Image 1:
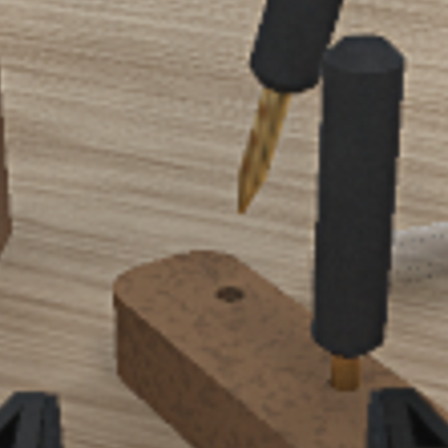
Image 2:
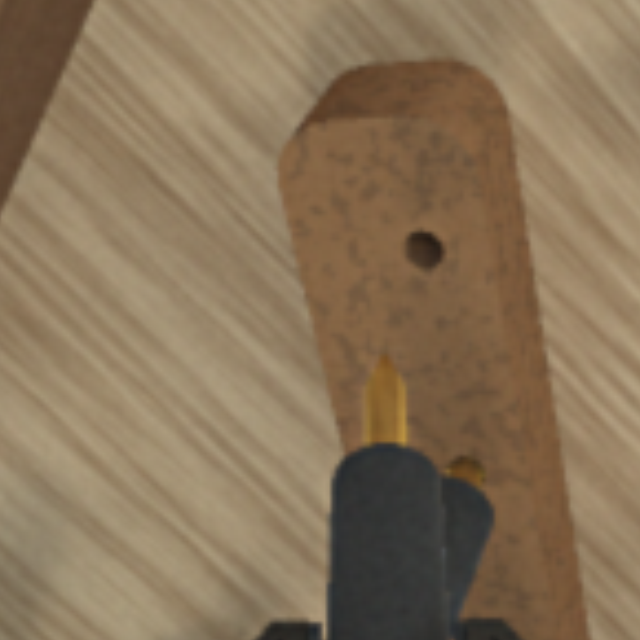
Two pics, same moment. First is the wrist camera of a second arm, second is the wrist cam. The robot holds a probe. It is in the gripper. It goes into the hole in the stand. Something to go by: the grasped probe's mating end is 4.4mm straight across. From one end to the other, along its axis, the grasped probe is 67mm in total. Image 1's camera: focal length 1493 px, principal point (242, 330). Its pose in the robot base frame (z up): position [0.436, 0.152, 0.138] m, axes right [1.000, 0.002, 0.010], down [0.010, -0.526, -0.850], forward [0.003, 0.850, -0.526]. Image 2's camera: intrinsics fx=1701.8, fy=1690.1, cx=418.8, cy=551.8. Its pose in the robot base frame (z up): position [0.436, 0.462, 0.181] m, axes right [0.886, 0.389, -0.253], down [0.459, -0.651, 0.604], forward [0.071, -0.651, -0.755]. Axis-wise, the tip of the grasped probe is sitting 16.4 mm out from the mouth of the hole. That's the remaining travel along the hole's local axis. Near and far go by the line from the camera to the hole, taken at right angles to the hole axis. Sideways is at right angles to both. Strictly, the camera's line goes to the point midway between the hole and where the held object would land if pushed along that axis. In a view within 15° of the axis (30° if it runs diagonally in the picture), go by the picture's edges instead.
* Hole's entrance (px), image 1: (230, 294)
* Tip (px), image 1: (240, 214)
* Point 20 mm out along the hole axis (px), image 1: (230, 182)
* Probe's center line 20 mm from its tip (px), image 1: (277, 92)
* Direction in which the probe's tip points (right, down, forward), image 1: [-0.27, 0.86, 0.43]
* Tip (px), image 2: (384, 356)
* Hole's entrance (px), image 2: (423, 250)
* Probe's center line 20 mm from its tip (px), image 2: (385, 468)
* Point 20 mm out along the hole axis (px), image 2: (375, 340)
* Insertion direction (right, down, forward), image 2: [0.25, -0.60, 0.76]
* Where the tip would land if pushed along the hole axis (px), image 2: (423, 282)
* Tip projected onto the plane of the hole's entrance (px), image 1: (239, 306)
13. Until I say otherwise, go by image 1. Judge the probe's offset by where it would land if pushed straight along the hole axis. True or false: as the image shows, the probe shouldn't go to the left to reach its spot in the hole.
False
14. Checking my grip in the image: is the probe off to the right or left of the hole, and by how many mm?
Right, 1.6 mm
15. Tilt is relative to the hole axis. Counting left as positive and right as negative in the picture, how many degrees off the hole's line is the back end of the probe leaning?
-15°
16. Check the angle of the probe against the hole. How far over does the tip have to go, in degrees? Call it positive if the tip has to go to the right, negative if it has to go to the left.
+15°
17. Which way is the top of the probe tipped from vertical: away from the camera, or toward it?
away
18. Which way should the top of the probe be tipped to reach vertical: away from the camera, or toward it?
toward
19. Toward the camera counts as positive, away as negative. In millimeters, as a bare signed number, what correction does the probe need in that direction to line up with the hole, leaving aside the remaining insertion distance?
-3.8
